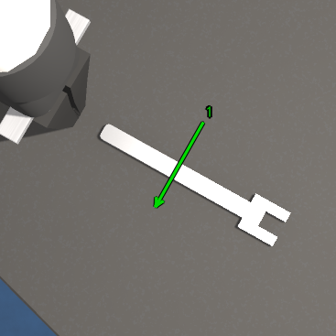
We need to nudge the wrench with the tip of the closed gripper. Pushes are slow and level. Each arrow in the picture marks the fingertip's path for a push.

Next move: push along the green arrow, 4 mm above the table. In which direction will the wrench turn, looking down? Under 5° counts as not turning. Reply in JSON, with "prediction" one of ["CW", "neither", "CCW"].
{"prediction": "CCW"}
